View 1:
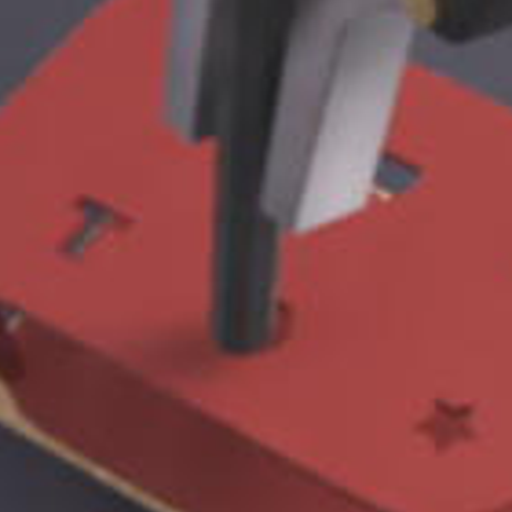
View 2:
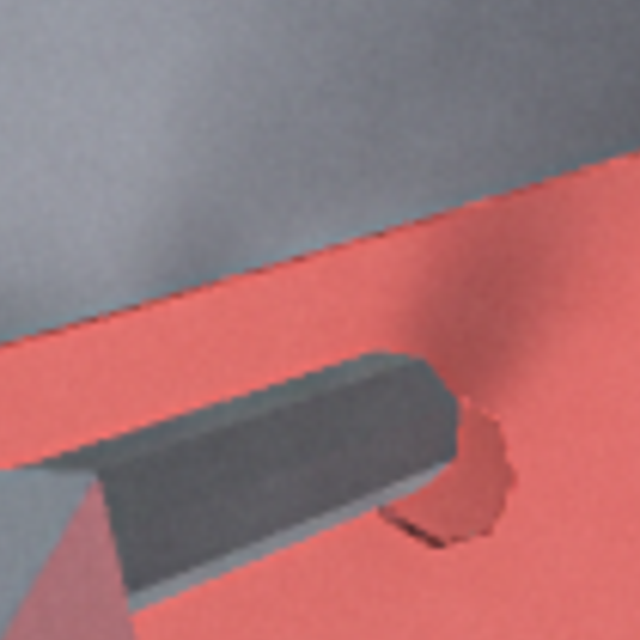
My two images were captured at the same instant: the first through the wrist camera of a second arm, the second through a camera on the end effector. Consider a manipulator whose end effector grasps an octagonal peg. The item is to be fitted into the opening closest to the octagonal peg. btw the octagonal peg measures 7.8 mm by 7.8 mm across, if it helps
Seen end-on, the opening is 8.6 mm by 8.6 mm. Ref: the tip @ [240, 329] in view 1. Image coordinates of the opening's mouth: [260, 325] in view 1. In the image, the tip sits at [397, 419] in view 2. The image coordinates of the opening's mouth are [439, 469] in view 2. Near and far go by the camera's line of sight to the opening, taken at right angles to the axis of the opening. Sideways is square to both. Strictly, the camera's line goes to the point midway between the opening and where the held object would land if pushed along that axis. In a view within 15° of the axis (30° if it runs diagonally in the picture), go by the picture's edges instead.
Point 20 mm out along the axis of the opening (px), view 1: [234, 241]
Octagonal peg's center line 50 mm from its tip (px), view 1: [254, 115]
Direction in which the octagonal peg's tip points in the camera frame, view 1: [-0.18, 0.54, 0.82]
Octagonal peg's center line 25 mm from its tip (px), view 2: [163, 508]
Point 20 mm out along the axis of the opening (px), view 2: [323, 504]
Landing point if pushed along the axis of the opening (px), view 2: [419, 414]
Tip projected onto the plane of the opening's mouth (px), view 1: [245, 344]

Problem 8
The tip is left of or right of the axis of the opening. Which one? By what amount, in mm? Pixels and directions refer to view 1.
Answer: Left, 2.6 mm

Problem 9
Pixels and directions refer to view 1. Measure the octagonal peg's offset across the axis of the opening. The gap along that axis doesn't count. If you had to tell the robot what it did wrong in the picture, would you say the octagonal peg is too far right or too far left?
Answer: I'd say it's too far left.

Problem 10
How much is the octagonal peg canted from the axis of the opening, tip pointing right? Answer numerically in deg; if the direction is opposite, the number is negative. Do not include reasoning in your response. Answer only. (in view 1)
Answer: -10

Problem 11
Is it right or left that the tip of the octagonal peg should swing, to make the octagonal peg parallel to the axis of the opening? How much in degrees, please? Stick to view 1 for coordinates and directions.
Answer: Right, 10°

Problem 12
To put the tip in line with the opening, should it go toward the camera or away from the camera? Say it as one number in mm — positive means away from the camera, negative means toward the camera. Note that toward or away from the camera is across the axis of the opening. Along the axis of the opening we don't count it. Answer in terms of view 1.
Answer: +2.3

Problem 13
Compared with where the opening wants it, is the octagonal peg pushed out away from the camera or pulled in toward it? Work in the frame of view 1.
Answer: Pulled in

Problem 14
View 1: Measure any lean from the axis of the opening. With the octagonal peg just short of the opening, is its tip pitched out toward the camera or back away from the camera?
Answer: Back away from the camera

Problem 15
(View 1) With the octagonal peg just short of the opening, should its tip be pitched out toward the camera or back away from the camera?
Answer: Out toward the camera

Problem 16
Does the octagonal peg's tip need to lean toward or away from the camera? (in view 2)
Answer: It needs to lean away from the camera.

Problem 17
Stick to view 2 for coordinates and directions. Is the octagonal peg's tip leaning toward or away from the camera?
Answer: It's leaning toward the camera.

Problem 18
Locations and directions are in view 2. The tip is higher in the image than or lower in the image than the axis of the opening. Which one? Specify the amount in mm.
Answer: Higher, 3.5 mm
